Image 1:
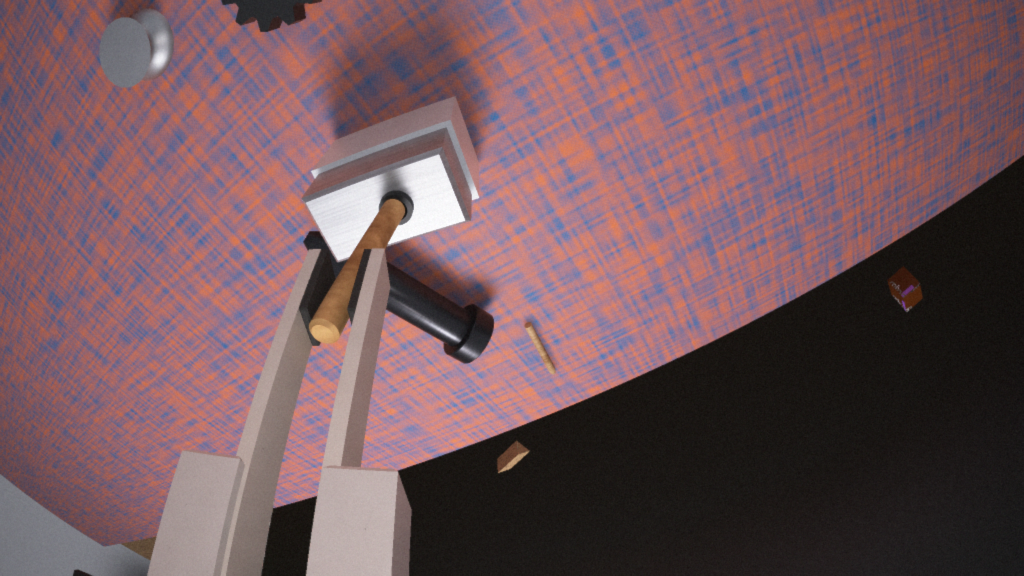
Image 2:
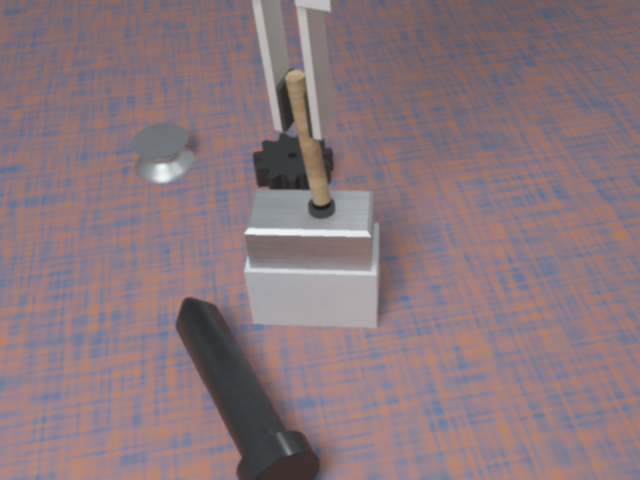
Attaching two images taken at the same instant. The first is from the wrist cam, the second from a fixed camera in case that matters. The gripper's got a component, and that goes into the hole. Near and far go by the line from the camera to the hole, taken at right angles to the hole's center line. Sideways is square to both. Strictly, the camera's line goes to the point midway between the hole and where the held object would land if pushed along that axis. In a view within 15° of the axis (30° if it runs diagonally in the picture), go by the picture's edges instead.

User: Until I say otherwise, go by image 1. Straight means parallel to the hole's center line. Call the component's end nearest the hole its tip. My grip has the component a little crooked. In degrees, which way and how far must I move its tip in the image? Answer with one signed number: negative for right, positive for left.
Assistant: 7°

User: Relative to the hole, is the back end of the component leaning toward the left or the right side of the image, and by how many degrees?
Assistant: Toward the left side, 7 degrees

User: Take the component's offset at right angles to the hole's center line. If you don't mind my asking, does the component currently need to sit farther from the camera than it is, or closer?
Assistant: farther

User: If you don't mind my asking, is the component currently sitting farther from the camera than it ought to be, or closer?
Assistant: closer
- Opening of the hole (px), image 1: [395, 210]
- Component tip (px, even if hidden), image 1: [394, 208]
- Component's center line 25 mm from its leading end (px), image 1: [372, 245]
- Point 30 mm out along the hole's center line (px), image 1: [380, 257]
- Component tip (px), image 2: [322, 201]
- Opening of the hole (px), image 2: [321, 204]
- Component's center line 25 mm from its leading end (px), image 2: [312, 156]
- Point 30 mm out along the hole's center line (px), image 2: [317, 151]
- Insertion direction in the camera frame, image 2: [0.05, 0.72, 0.69]
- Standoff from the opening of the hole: 0.5 mm
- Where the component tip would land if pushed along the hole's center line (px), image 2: [322, 202]
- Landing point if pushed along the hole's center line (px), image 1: [395, 207]
